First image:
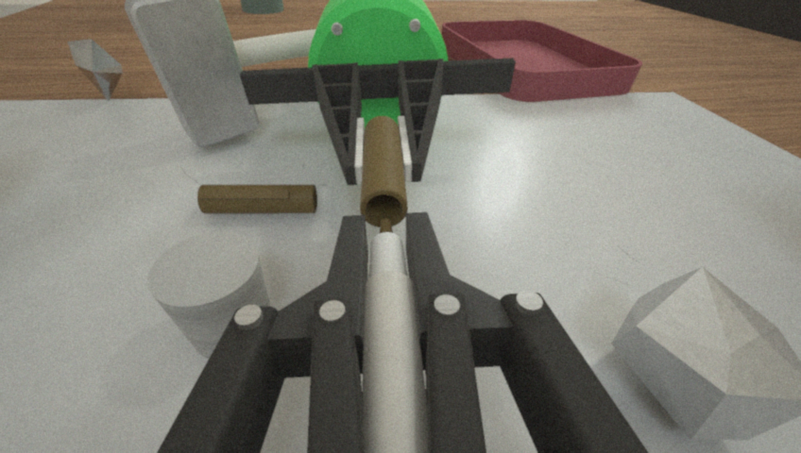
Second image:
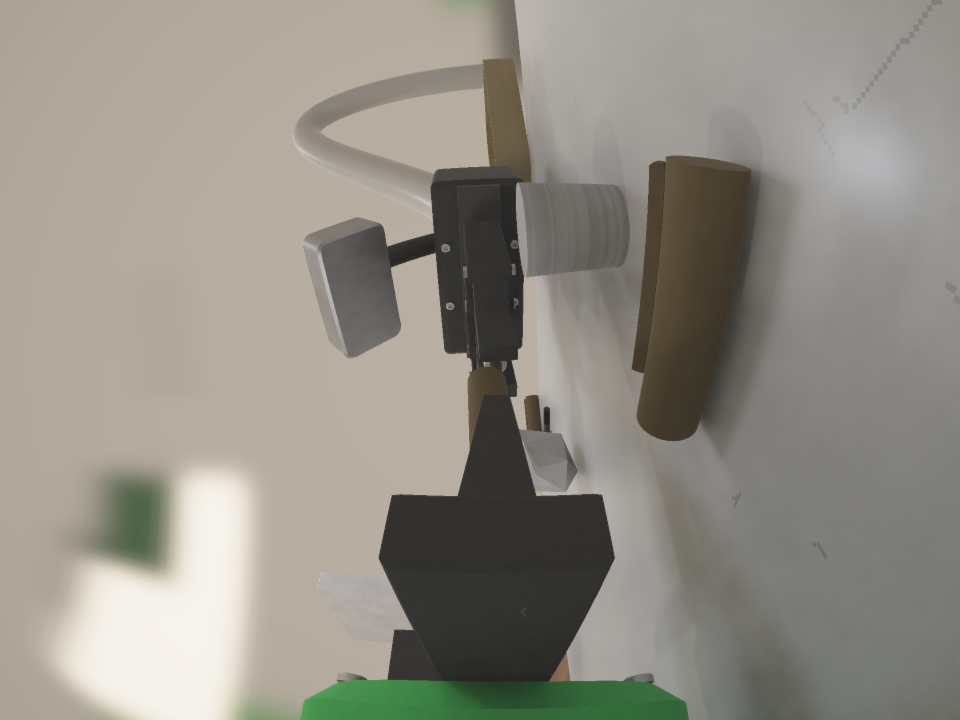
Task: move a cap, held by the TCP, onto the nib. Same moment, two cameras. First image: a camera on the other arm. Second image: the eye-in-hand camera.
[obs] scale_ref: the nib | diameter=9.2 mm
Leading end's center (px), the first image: (384,209)
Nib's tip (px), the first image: (385,222)
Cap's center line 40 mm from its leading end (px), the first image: (382,143)
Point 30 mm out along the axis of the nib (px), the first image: (383,170)
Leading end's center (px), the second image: (486,381)
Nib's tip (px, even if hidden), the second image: (498,380)
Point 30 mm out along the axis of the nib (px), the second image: (508,443)
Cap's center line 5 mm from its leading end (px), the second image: (487,390)
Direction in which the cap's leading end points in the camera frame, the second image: [-0.04, -0.57, 0.82]
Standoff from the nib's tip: 0.3 mm
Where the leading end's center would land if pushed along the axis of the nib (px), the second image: (486,381)
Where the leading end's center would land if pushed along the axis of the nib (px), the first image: (384,210)

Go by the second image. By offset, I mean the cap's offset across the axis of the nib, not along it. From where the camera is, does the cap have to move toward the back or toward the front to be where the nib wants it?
back

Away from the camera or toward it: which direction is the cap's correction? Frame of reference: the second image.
Away from the camera.

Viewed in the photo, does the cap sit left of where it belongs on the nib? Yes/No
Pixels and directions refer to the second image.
Yes

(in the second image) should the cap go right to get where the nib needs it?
yes

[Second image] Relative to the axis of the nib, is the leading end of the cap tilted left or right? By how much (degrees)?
Right, 1°

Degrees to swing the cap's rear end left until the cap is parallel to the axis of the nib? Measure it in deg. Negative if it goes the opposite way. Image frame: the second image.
-1
